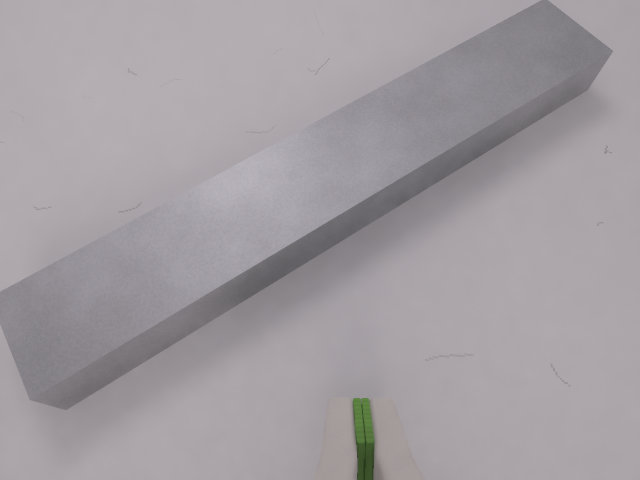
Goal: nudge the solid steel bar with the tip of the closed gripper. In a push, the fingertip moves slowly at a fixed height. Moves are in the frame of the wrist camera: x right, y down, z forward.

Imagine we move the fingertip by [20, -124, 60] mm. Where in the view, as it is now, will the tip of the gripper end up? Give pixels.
[395, 89]

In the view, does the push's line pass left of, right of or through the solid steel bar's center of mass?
Right of it

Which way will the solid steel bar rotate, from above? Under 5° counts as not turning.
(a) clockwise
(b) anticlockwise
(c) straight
b
